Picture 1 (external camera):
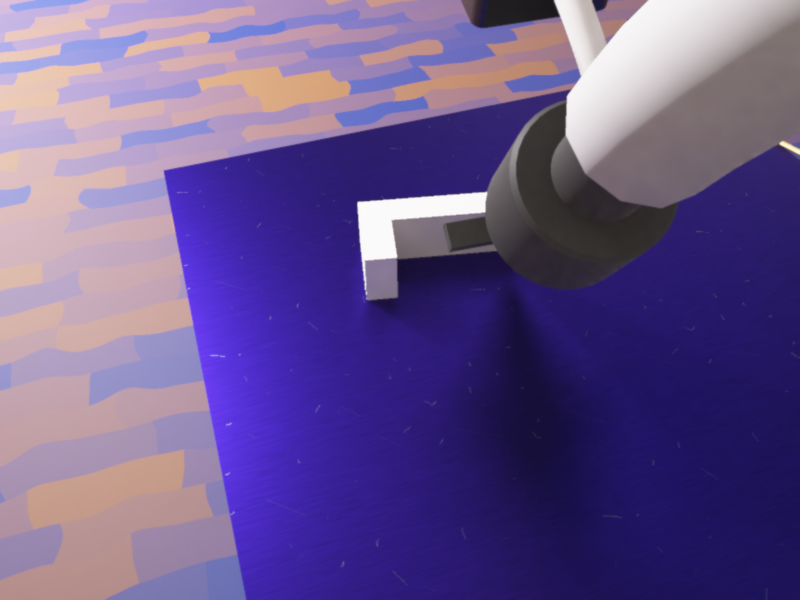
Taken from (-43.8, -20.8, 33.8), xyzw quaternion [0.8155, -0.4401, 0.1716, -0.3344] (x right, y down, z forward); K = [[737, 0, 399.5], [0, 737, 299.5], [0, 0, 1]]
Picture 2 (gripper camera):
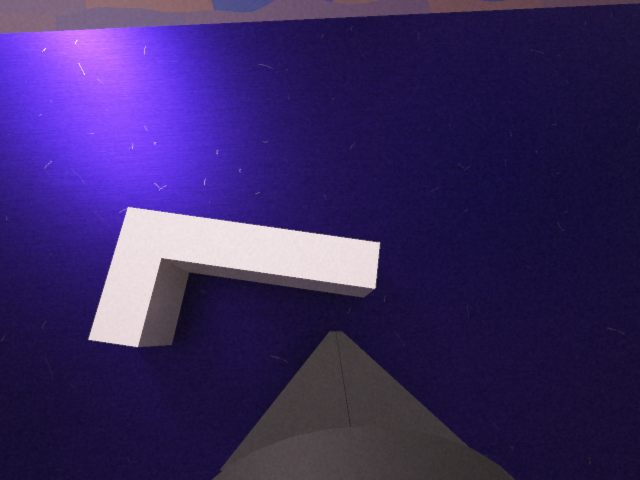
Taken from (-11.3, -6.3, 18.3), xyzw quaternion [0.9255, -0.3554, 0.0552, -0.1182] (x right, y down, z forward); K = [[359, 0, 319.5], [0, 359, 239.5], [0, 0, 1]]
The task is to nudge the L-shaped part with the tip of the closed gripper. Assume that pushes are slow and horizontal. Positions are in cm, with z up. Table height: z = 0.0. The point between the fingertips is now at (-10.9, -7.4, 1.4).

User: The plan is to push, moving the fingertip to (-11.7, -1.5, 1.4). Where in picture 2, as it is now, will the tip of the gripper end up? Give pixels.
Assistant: (240, 264)

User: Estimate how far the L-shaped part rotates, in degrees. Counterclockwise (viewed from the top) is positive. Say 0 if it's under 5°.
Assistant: 13

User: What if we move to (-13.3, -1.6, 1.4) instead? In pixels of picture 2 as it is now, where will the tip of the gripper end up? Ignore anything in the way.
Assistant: (212, 288)

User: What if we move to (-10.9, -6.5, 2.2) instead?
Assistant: (322, 331)
